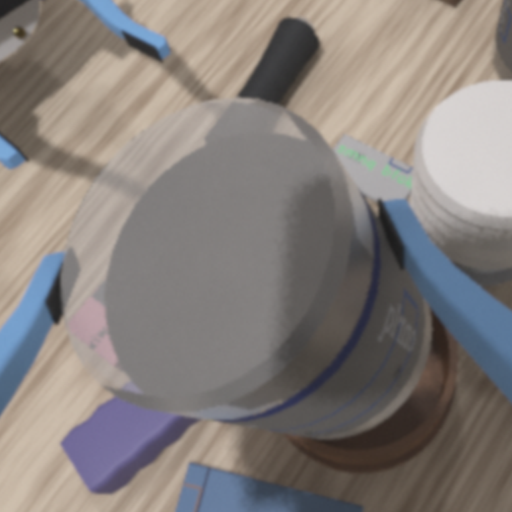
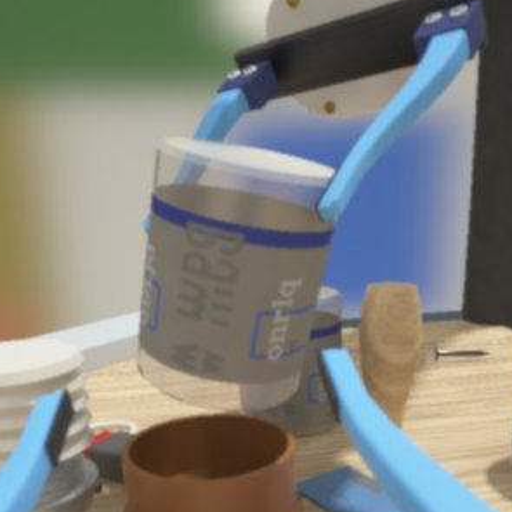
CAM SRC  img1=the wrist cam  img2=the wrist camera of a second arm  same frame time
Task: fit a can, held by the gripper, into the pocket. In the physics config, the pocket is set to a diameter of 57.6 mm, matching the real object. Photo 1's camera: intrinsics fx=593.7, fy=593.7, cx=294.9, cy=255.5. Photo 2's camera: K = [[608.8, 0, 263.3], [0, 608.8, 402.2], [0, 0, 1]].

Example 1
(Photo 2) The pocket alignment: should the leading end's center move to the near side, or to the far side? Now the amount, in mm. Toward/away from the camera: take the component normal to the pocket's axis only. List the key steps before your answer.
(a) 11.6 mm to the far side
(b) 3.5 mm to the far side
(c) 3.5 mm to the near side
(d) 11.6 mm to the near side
Photo 2: leading end at [217, 374], pocket at [209, 443]
Photo 1: leading end at [328, 331], pocket at [353, 352]
Let g be the gap along the axis, d the offset away from photo 2's camera, and s the offset to the right in photo 2
s ≈ 4.4 mm
In photo 2 it looks 23.5 mm out along the axis: 0.92 g + 0.39 d = 23.5
In photo 1 it looks 6.5 mm out along the axis: 0.25 g - 0.73 d - 0.63 s = 6.5
Solving: g = 27.0 mm, d = -3.5 mm
=> b
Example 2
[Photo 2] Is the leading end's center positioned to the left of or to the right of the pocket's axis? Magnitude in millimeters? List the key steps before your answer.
Leading end at [217, 374], pocket at [209, 443]
Gap along the axis ≈ 27.1 mm
Pushed straight in, it lands at [221, 446]
Its miss has a component of 12.3 px right
Scale that way ≈ 2.8 px/mm
Offset = 12.3 / 2.8 = 4.4 mm
=> Right, 4.4 mm
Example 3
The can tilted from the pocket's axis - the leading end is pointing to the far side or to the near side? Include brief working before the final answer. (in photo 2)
If it were straight, the can would be seen about 73° from end-on
It's seen about 65° from end-on
Its rear end leans 73 - 65 = 8° to the near side, so its leading end points to the far side
=> Far side
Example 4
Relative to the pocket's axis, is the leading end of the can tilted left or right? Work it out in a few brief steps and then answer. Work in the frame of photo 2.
Leading end at [217, 374]
50 mm back along its center line: [241, 227]
If it were straight, that would be at [208, 221]
The difference has a component of 31.9 px right
At about 3.24 px/mm, that's 31.9 / 3.24 = 9.8 mm
Its rear end leans asin(9.8 / 50) = 11° that way, so its leading end points left
=> Left
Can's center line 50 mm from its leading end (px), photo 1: [243, 275]
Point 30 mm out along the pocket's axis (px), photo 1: [348, 323]
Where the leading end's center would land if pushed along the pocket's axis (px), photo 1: [336, 356]
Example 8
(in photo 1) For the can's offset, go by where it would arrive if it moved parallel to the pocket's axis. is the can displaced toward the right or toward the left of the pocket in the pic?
toward the left
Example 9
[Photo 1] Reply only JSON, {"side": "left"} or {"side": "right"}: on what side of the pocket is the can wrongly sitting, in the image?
{"side": "left"}
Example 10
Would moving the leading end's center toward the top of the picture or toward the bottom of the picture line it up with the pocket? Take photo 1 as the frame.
Up
